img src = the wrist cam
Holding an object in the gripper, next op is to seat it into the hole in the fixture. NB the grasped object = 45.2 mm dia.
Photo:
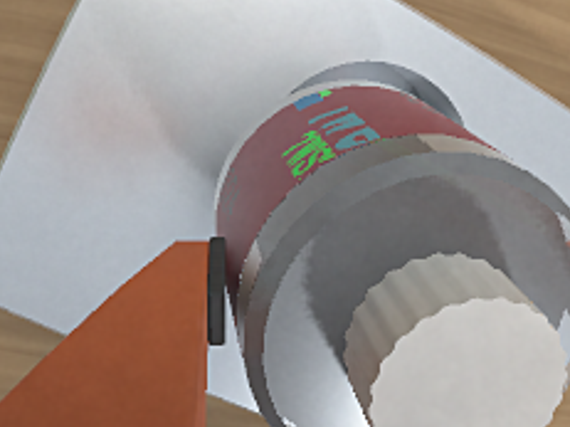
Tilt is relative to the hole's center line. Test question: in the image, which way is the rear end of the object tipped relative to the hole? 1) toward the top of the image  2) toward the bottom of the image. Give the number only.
2

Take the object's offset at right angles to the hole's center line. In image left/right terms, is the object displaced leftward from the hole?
Yes

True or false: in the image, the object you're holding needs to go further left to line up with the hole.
False

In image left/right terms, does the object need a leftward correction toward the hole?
No
